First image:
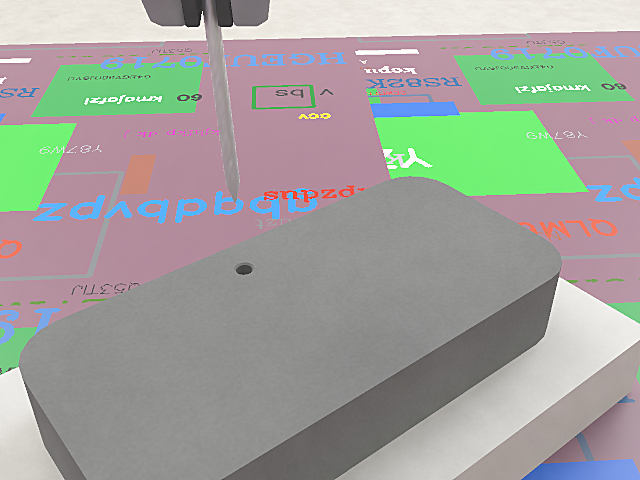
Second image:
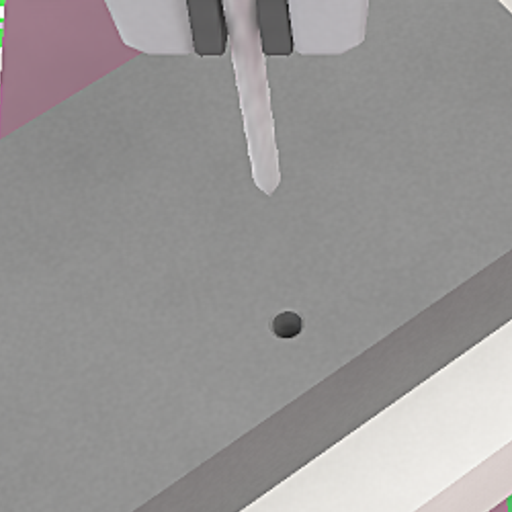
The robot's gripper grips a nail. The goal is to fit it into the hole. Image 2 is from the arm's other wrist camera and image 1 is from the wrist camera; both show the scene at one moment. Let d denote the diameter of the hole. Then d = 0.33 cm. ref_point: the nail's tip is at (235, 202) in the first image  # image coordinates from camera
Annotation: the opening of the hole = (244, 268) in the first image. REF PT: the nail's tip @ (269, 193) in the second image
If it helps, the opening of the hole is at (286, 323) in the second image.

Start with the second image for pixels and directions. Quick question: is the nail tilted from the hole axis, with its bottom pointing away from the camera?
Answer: Yes
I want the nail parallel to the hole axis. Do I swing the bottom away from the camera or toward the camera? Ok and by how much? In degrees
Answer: 10.2° toward
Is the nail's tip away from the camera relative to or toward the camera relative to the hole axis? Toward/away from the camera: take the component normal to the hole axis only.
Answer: Away
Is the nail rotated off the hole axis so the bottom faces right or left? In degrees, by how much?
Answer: 1.5° left
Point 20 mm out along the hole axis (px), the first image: (237, 182)
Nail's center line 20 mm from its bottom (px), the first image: (221, 93)
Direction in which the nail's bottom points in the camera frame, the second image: [-0.07, 0.21, 0.98]
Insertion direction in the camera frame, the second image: [0.00, 0.37, 0.93]
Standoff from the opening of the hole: 18.6 mm
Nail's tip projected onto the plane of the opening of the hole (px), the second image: (290, 285)
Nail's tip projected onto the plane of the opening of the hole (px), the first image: (241, 283)
